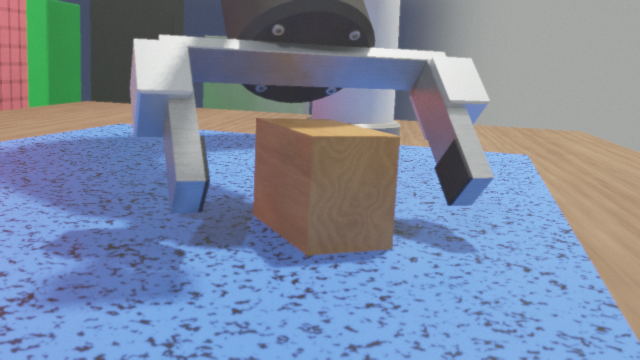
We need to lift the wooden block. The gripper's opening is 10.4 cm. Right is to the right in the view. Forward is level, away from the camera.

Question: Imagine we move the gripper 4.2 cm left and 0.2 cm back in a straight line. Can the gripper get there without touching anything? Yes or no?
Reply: No
